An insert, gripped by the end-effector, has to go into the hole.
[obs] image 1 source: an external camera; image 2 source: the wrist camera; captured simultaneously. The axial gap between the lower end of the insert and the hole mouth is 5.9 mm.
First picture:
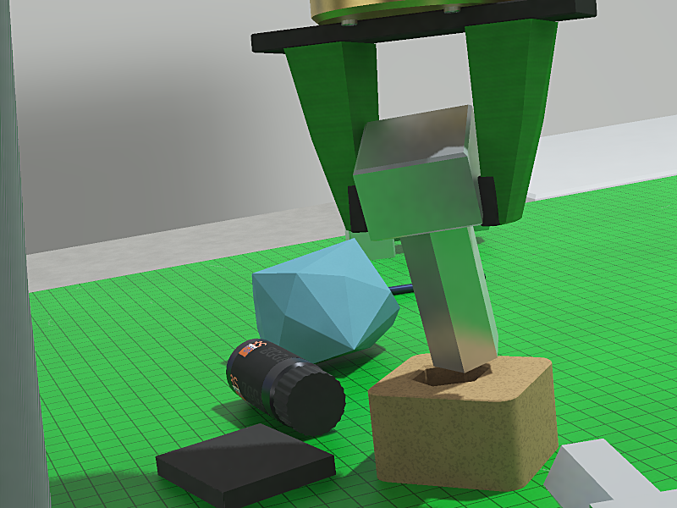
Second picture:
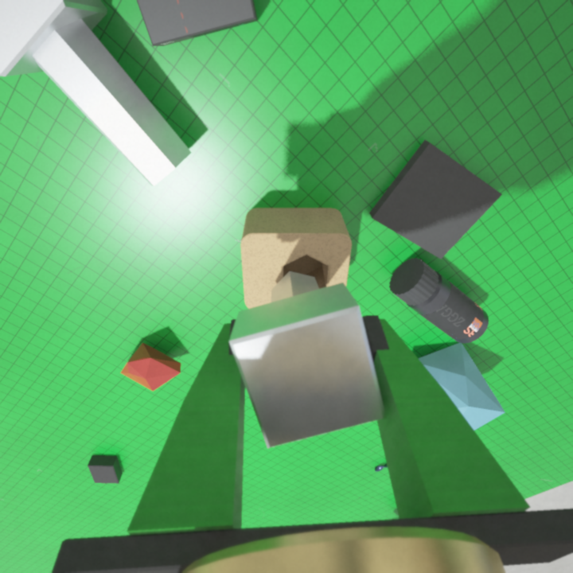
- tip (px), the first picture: (466, 351)
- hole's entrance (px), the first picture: (448, 373)
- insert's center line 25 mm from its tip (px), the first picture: (450, 287)
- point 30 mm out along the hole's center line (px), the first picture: (440, 284)
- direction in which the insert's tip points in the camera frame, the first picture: [0.24, 0.84, 0.48]
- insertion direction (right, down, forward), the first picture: [0.11, 0.97, 0.21]
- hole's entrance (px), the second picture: (305, 278)
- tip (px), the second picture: (296, 294)
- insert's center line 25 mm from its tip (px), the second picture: (299, 312)
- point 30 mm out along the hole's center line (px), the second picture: (310, 317)
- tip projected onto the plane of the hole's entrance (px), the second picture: (295, 287)
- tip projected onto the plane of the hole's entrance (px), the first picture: (467, 368)
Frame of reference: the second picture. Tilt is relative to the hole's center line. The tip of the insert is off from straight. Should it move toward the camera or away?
toward
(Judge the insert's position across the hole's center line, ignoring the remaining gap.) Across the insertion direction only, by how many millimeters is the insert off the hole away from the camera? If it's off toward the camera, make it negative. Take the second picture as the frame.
+5.3 mm
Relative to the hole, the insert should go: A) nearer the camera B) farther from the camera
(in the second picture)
A
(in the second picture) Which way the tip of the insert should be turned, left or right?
It should be turned to the right.
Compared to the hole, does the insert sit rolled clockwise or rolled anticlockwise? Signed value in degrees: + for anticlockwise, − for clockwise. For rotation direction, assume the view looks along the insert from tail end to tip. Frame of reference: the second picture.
16
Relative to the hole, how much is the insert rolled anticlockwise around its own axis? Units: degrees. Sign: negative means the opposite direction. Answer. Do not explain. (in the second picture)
16
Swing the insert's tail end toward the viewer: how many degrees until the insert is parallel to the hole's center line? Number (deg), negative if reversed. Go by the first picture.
-18
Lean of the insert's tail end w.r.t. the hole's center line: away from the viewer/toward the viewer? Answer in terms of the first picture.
toward
